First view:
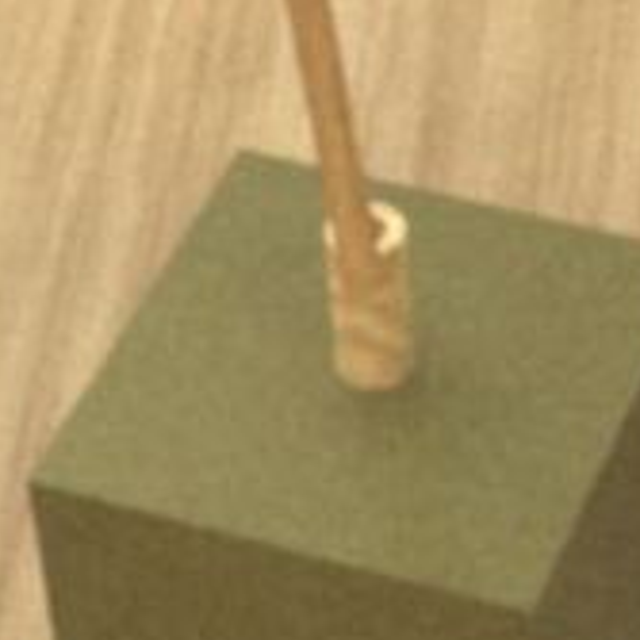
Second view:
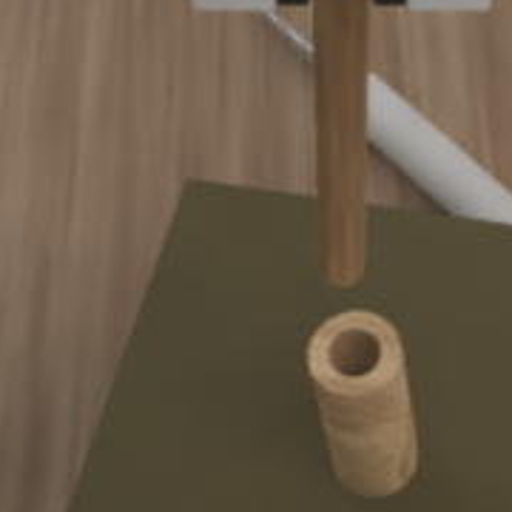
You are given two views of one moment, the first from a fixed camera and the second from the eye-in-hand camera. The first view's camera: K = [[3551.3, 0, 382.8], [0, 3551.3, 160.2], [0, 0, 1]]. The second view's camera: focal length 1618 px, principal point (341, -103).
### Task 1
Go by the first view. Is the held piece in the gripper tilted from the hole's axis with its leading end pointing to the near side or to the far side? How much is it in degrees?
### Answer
Near side, 4 deg
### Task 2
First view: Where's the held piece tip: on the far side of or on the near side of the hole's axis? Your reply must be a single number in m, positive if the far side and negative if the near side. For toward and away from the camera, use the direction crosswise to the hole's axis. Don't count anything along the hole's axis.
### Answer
-0.0089
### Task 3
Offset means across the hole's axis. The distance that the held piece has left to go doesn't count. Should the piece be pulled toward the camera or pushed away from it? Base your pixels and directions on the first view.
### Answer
pushed
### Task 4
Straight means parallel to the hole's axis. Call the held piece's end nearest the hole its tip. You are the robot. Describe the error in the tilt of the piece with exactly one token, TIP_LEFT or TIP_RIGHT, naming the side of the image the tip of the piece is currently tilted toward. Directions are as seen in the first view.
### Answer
TIP_RIGHT
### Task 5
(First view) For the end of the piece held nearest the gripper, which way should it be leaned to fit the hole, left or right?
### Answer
right
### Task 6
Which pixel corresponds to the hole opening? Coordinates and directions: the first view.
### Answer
(365, 228)
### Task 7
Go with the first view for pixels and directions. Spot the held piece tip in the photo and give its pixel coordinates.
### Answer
(363, 282)
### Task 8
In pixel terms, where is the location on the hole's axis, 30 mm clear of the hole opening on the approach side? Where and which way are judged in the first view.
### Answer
(349, 9)
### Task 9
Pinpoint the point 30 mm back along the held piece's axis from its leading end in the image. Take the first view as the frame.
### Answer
(318, 53)
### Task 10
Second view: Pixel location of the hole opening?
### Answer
(354, 353)
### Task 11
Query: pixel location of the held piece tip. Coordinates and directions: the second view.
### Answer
(341, 266)
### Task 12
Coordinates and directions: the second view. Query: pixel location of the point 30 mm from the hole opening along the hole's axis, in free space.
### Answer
(315, 156)
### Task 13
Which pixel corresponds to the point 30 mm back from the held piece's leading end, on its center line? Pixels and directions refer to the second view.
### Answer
(341, 77)
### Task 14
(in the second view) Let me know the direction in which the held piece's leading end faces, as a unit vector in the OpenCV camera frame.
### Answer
[0.00, 0.68, 0.74]
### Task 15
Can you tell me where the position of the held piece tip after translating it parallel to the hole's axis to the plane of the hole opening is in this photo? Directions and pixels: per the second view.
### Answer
(341, 268)
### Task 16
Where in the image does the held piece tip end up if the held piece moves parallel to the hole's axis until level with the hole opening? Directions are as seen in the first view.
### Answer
(363, 285)
